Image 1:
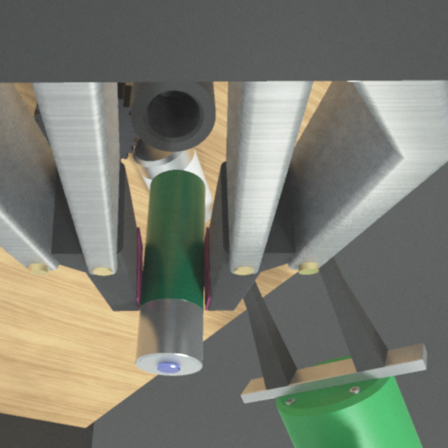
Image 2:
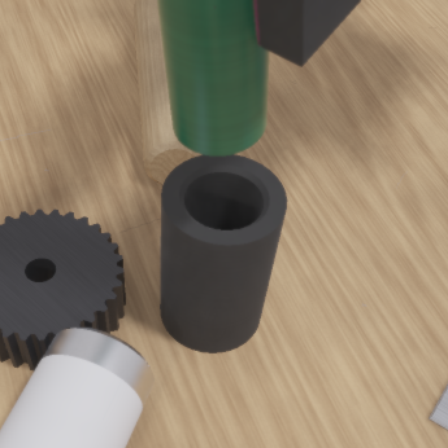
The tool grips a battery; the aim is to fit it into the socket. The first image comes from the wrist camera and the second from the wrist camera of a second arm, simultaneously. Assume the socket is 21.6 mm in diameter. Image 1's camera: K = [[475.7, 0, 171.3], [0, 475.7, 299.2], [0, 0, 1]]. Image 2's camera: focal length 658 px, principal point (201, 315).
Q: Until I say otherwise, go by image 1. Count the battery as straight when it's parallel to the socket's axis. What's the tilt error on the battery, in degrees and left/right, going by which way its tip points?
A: 3° right
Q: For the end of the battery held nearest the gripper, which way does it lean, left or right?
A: left
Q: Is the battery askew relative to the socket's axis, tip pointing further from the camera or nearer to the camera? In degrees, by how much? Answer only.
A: nearer, 7°
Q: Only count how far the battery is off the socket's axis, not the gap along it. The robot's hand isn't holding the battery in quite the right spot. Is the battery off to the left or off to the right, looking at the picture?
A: It's off to the right.
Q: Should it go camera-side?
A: Yes.
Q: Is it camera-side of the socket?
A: No.
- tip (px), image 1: (177, 188)
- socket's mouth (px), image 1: (173, 117)
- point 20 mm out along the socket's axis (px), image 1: (173, 150)
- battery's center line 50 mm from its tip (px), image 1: (171, 307)
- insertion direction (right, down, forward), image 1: [0.00, -0.83, 0.55]
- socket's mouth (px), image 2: (224, 196)
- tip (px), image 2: (219, 122)
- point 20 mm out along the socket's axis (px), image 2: (231, 138)
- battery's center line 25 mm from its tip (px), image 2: (215, 23)
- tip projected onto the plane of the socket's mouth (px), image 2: (210, 217)
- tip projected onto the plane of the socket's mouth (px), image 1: (177, 135)
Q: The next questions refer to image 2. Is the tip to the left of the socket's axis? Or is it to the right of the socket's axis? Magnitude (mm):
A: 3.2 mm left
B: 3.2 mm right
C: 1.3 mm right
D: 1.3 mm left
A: A
